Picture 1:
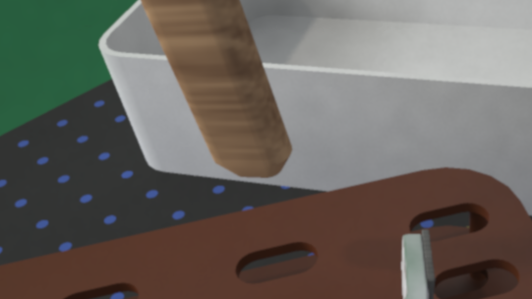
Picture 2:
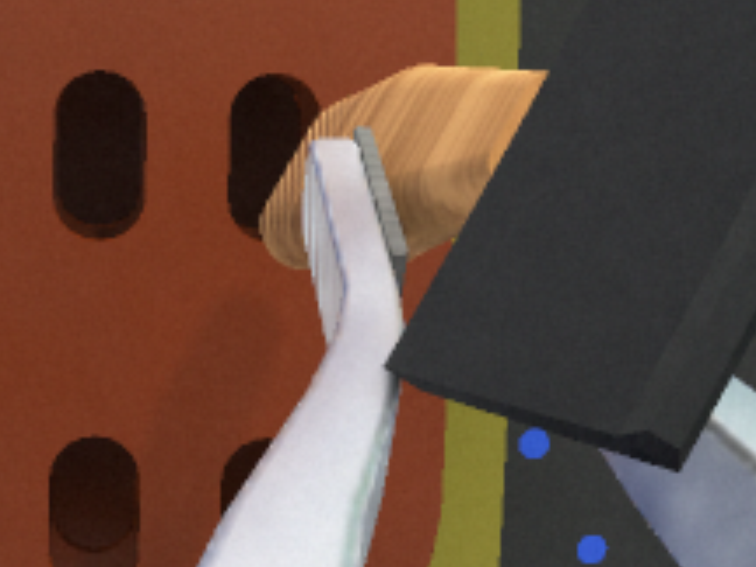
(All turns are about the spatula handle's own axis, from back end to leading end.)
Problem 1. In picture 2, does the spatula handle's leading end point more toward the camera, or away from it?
away

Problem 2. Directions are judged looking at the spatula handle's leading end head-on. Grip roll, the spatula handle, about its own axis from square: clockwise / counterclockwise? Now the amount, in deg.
counterclockwise, 30°

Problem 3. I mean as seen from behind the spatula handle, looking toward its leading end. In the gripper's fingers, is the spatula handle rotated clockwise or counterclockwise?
clockwise

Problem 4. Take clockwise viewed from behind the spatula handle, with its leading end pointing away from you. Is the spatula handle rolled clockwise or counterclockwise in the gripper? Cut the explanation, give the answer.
clockwise

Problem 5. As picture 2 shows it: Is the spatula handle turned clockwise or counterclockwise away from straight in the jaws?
clockwise
